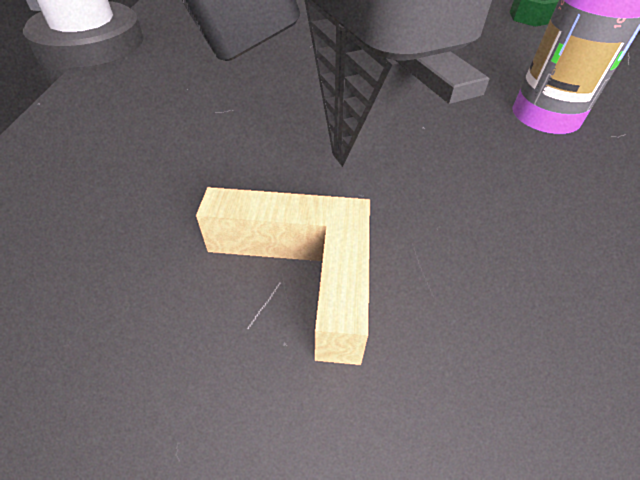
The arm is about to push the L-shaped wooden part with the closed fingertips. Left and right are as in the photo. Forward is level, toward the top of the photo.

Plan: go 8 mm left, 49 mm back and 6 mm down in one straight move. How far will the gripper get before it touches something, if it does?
About 22 mm
